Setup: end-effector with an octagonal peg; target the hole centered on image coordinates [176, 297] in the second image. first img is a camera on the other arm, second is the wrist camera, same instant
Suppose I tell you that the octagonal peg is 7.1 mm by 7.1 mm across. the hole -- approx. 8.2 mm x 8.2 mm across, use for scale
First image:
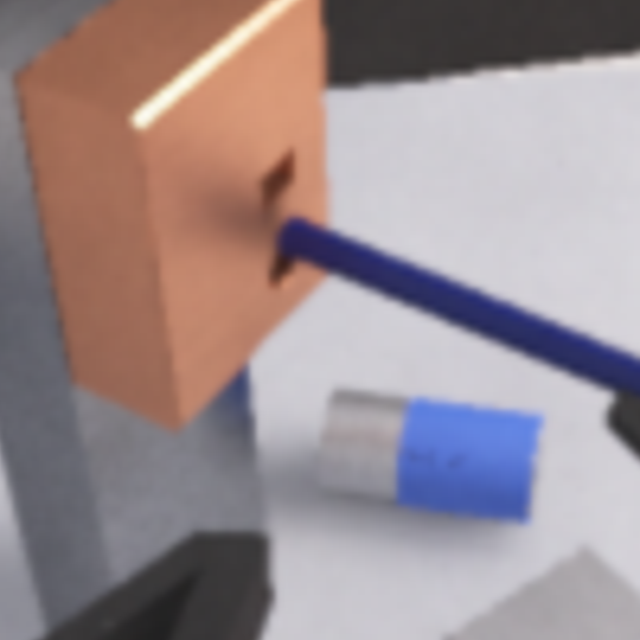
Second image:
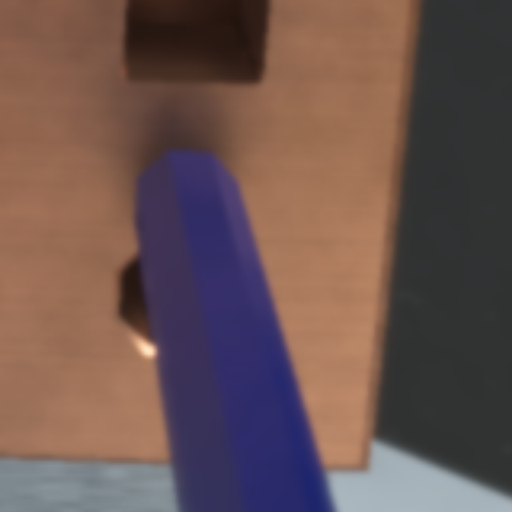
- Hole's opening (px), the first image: (284, 265)
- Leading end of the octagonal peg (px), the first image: (288, 234)
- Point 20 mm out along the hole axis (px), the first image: (381, 306)
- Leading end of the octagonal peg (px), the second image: (185, 199)
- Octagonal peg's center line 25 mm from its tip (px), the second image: (212, 321)
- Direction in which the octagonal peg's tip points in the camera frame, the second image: [0.08, -0.40, 0.91]
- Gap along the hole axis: 1 mm
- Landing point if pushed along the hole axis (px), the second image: (184, 194)
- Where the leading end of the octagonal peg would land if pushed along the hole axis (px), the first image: (281, 231)
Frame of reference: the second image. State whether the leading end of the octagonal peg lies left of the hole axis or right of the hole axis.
Right
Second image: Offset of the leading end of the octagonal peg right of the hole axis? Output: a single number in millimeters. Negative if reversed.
2
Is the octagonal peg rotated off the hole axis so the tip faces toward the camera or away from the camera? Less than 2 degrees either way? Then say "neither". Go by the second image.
neither
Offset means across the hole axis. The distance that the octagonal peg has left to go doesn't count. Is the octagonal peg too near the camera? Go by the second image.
Yes
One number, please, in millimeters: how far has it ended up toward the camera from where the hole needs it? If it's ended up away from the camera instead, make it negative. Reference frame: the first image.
+6 mm
